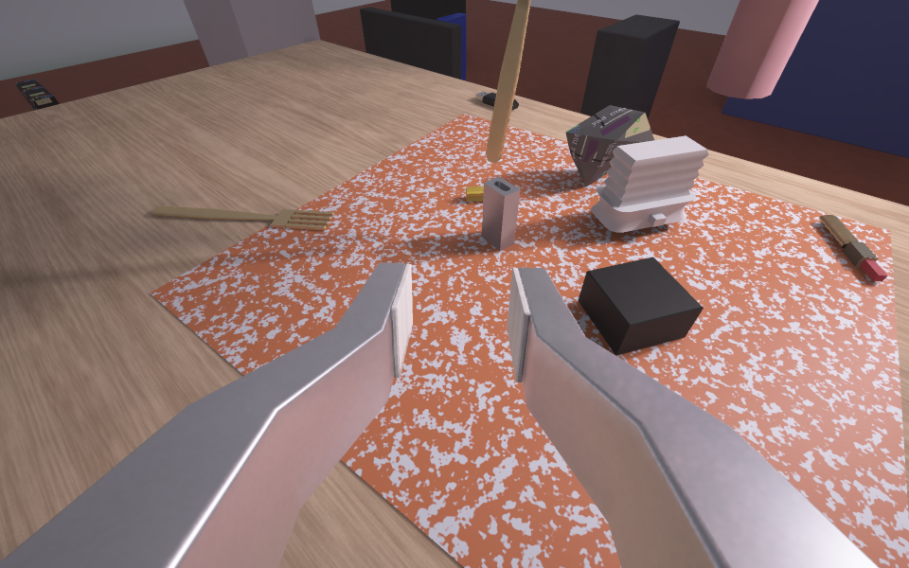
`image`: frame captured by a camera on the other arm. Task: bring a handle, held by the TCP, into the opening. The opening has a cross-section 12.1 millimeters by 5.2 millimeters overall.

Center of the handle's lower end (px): (492, 161)
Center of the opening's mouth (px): (501, 186)
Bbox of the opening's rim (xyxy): [493, 181, 510, 191]

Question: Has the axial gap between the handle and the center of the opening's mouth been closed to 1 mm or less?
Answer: No
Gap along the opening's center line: 10.5 mm
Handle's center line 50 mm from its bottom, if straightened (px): (497, 66)
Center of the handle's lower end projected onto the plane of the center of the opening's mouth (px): (491, 178)

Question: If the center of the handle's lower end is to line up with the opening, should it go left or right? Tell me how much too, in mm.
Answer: Right, 6.5 mm

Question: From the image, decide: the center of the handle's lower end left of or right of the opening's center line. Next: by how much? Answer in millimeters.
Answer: Left, 6.5 mm

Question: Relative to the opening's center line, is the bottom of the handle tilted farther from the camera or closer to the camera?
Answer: Closer

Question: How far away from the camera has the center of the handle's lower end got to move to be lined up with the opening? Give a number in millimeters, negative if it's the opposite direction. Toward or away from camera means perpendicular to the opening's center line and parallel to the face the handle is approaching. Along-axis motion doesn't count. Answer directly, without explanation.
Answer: -8.2

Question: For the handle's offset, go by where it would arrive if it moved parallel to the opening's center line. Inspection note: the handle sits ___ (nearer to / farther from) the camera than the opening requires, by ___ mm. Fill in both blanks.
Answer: Farther from, 8.2 mm

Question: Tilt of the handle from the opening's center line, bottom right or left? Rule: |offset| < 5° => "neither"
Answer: Left

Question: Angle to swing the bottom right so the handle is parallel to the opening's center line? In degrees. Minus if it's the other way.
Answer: 8

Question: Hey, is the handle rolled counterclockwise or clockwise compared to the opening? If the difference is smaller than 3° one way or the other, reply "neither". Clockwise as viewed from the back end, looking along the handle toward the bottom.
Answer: Counterclockwise

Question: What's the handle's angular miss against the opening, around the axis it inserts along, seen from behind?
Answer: 20 degrees counterclockwise
